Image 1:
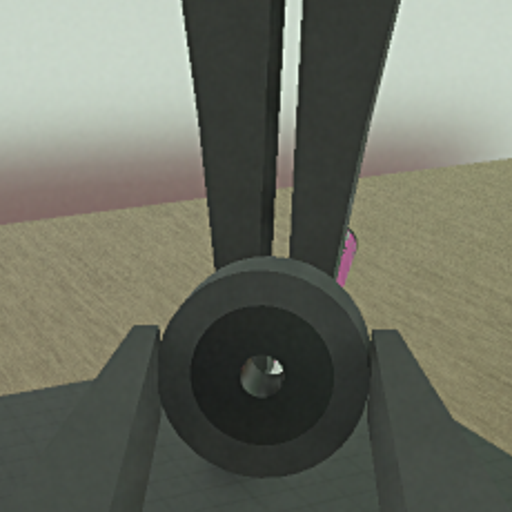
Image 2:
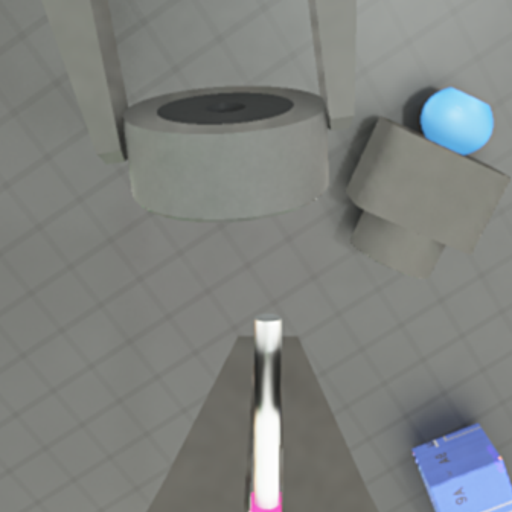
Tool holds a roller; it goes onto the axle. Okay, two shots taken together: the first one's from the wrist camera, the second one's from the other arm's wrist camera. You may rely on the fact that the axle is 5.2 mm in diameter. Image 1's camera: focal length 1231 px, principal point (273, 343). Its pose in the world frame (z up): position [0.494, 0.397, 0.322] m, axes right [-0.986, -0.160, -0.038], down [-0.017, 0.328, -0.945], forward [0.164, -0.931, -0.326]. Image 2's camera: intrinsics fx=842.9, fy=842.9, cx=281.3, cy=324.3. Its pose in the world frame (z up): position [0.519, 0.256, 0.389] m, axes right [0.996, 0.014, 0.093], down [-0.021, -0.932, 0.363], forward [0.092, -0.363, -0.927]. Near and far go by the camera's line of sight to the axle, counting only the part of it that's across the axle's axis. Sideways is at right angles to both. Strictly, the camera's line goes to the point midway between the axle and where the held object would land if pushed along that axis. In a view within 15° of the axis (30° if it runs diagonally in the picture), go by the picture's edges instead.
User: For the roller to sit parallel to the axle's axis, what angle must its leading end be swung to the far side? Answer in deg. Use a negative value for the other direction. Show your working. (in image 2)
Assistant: Leading end at (231, 190)
10 mm back along its center line: (226, 124)
If it were straight, that would be at (230, 122)
The difference has a component of 1.0 px to the near side
At about 0.75 px/mm, that's 1.0 / 0.75 = 1.3 mm
Its rear end leans asin(1.3 / 10) = 7° that way, so its leading end points to the far side
Final answer: -7
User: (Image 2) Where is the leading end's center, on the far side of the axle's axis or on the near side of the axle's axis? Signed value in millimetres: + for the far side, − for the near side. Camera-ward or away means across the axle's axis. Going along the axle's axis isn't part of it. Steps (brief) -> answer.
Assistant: Image 2: leading end at (231, 190), axle at (268, 318)
Image 1: leading end at (271, 354), axle at (261, 432)
Let g be the gap along the axis, d the offset away from image 2's camera, and s the offset to the right in image 2
s ≈ -6.2 mm
In image 2 it looks 19.4 mm out along the axis: 0.95 g + 0.32 d + 0.01 s = 19.4
In image 1 it looks -11.2 mm out along the axis: 0.46 g + 0.84 d + 0.28 s = -11.2
Solving: g = 29.8 mm, d = -27.6 mm
Final answer: -27.6
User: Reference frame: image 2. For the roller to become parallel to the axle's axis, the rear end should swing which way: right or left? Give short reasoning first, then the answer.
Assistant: Leading end at (231, 190)
10 mm back along its center line: (226, 124)
If it were straight, that would be at (230, 122)
The difference has a component of 3.8 px left
At about 6.79 px/mm, that's 3.8 / 6.79 = 0.6 mm
Its rear end leans asin(0.6 / 10) = 3° that way, so its leading end points right
Final answer: right
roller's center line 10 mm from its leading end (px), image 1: (263, 371)
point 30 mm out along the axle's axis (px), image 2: (268, 163)
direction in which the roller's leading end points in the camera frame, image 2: [0.04, 0.89, 0.46]
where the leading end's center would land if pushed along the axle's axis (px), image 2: (232, 372)
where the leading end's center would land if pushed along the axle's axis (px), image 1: (299, 289)
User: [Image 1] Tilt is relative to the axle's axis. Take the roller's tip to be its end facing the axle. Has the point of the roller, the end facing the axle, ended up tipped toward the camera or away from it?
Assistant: Away from it
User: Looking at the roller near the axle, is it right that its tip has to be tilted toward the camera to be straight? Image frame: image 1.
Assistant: Yes
